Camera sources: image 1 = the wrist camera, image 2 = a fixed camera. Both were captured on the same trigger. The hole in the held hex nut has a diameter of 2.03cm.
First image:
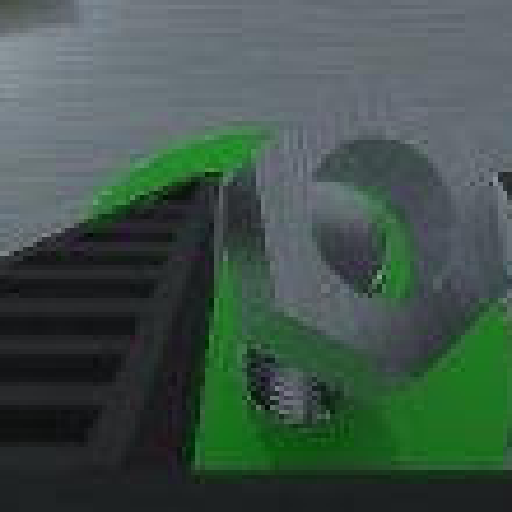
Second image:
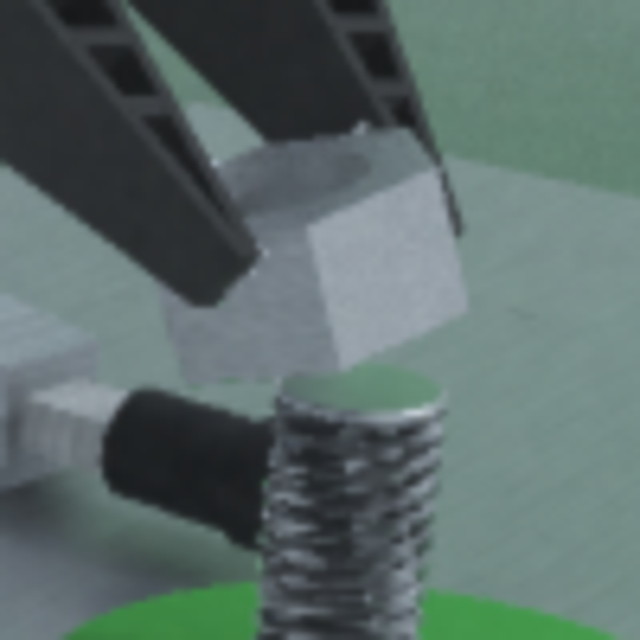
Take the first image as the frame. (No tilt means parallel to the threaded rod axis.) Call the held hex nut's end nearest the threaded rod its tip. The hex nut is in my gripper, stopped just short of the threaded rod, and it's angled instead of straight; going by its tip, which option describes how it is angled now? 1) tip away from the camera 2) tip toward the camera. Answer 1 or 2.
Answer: 1

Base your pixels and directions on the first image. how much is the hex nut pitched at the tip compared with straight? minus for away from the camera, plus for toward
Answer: -11°

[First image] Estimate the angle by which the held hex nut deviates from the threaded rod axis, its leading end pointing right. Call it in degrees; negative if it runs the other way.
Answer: -14

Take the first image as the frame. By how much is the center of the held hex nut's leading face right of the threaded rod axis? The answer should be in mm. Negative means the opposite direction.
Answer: 2.6

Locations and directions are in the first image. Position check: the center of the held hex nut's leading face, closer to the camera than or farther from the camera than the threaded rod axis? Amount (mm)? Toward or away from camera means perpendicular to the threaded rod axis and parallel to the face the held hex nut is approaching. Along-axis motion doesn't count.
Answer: Closer, 5.4 mm

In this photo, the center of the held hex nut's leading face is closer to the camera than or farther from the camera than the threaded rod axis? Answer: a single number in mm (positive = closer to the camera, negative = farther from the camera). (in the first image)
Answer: 5.4
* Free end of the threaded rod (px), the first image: (325, 238)
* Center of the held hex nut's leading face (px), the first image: (340, 254)
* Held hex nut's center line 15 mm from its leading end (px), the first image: (379, 220)
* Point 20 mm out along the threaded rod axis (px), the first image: (345, 154)
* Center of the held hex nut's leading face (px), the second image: (316, 326)
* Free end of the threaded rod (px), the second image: (360, 386)
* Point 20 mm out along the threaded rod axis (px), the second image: (377, 214)
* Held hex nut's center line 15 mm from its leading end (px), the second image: (286, 201)
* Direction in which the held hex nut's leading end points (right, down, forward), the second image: [0.24, 0.91, 0.33]
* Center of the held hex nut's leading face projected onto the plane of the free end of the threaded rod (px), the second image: (312, 375)
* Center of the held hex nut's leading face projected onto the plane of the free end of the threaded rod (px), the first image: (334, 276)

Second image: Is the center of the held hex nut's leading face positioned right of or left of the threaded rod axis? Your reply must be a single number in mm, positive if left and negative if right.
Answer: 5.5

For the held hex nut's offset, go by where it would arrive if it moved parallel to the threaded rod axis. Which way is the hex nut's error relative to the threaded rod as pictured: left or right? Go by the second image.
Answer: Left
